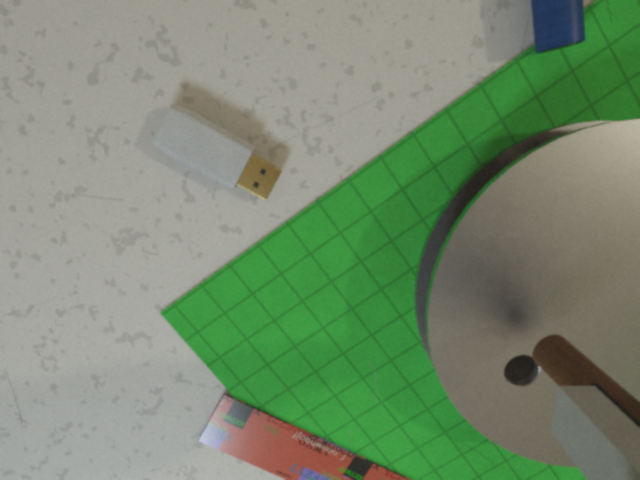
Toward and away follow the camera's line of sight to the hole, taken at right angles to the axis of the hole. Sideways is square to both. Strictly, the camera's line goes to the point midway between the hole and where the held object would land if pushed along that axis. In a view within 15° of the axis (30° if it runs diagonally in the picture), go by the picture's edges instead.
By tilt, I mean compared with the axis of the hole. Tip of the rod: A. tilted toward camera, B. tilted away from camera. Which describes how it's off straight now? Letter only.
A
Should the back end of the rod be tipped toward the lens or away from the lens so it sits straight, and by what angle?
Toward the lens, 12°
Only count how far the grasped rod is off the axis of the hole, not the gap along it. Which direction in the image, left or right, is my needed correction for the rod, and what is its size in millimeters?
Left, 11.4 mm
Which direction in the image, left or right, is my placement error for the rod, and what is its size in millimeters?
Right, 11.4 mm
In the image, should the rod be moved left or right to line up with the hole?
Left
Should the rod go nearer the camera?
No
